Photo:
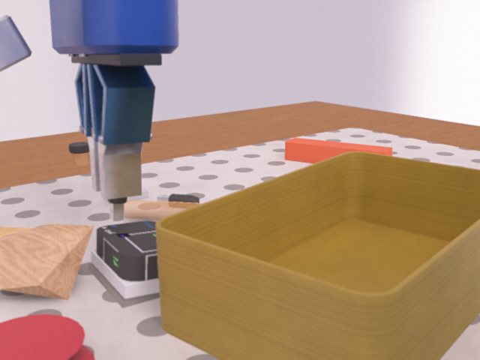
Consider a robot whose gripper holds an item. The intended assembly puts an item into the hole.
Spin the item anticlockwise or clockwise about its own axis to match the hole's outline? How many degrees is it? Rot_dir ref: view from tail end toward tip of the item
Can't tell exactly from this view: somewhere between 15 degrees clockwise and 22 degrees anticlockwise. A closer look or another angle would help.
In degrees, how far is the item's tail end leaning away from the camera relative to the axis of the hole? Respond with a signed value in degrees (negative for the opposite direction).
0
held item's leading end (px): x=117, y=219
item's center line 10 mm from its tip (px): x=117, y=204
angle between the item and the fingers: 4 degrees
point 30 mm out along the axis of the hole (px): x=124, y=191
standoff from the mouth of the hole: 10.8 mm
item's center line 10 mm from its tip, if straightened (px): x=117, y=204
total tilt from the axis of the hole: 0 degrees
